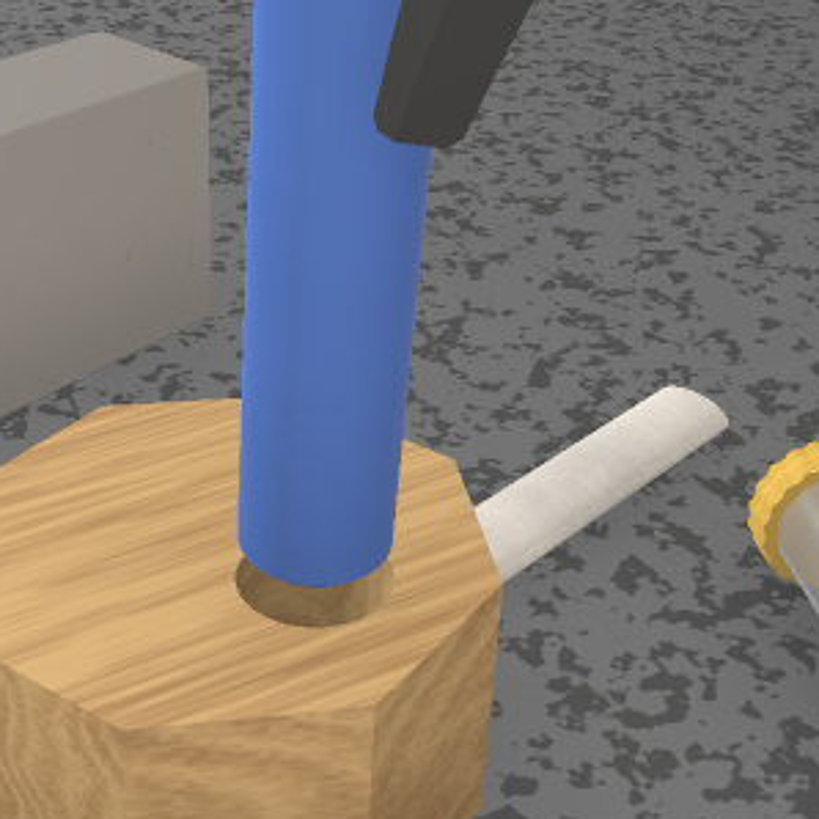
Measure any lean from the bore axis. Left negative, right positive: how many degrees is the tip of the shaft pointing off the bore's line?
-2°
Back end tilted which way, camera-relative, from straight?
Toward the camera.
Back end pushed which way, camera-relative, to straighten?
Away from the camera.
